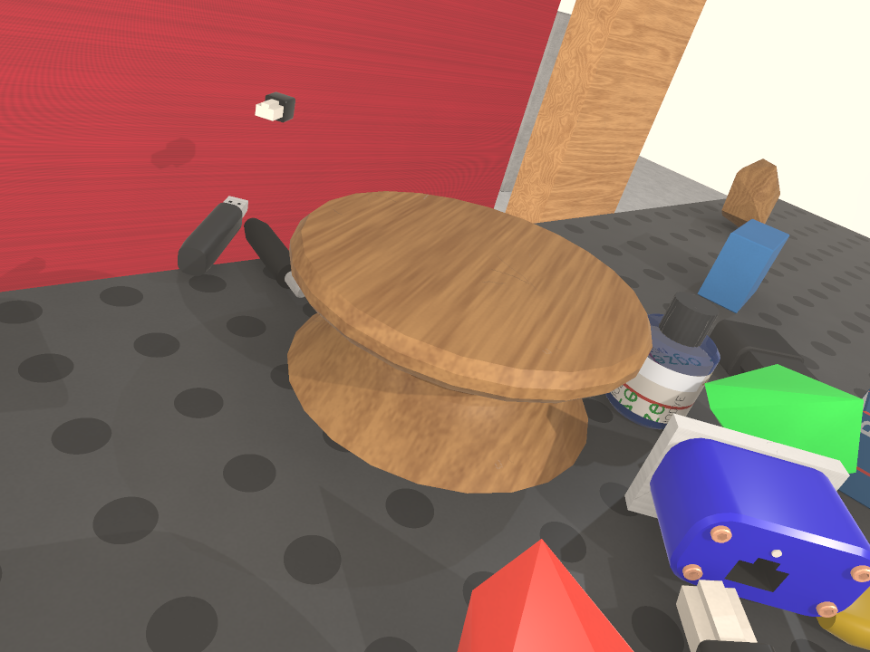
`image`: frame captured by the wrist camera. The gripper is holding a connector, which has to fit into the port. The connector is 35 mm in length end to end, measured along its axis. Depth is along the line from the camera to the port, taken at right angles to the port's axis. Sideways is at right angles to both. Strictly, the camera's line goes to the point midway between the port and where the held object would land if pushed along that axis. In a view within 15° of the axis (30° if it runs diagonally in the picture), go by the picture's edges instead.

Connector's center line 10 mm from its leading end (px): (719, 637)
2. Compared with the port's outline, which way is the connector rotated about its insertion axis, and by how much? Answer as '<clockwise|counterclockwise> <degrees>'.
counterclockwise 15
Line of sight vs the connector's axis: 56°
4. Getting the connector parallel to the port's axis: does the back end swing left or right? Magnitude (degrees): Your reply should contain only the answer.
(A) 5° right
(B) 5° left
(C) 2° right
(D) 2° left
D
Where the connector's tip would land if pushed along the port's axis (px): (700, 581)
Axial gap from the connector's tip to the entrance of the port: 3.7 mm
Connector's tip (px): (704, 595)
